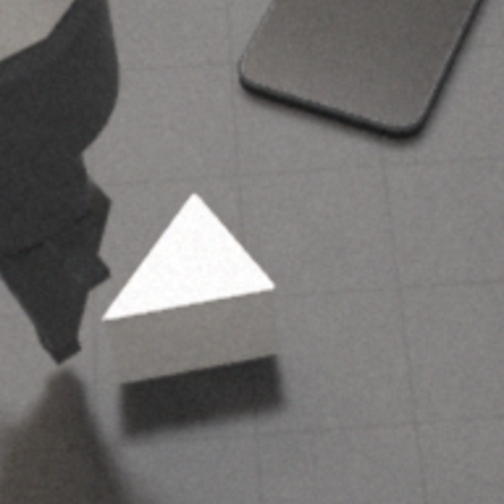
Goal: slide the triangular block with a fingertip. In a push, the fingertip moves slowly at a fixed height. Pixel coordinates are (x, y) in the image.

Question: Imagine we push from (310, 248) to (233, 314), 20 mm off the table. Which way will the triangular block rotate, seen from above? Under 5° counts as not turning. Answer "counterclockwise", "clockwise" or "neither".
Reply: clockwise
